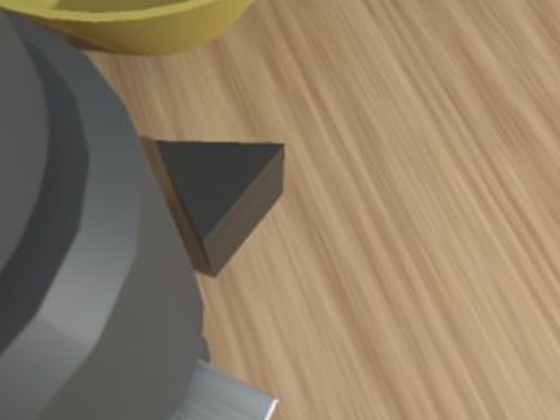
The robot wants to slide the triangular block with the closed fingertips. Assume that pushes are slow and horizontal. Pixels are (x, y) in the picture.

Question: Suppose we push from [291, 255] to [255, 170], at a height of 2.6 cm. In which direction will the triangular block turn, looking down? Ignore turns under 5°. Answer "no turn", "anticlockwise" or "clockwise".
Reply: anticlockwise
